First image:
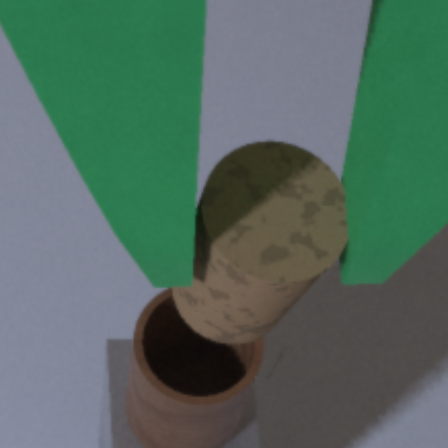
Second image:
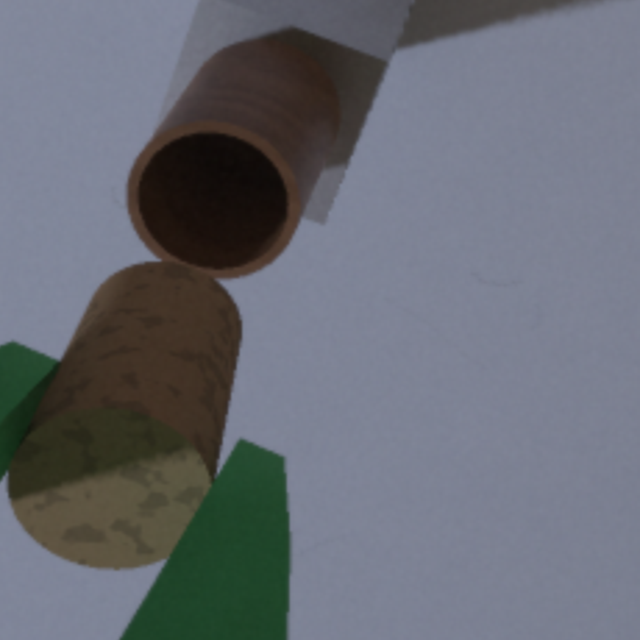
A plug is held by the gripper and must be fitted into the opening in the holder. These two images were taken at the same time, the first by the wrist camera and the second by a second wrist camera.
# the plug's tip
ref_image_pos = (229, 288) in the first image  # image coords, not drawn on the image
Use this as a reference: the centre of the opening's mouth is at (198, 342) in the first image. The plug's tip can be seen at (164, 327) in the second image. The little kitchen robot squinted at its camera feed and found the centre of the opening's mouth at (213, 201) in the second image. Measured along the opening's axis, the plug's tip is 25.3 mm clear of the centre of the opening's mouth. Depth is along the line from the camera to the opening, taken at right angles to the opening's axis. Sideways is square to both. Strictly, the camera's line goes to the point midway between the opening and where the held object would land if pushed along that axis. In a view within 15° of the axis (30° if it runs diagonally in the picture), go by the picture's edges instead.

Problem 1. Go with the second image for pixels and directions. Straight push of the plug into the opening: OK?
Not yet. Tilt the plug's tail end 5.5 degrees left and 3.1 degrees towards the camera, pivoting on its tip. Move the plug 1.8 mm left and 2.0 mm towards the camera. Then push it straight in.
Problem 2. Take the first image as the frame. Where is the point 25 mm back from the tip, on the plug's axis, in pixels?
(275, 213)
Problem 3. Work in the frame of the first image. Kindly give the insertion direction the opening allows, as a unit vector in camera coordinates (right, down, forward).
[-0.06, 0.43, 0.90]
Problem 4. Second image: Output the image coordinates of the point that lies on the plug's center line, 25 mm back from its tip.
(112, 483)
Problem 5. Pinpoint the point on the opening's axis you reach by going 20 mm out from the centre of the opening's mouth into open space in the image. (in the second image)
(169, 279)
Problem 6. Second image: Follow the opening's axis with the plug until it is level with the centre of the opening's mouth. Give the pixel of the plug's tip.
(220, 223)
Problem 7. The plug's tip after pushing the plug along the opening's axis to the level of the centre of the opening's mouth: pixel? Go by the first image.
(210, 356)
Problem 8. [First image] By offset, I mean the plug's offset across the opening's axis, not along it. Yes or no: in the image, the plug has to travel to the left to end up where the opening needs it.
Yes
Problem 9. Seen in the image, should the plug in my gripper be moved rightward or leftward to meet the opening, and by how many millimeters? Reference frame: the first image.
Leftward, 2.2 mm
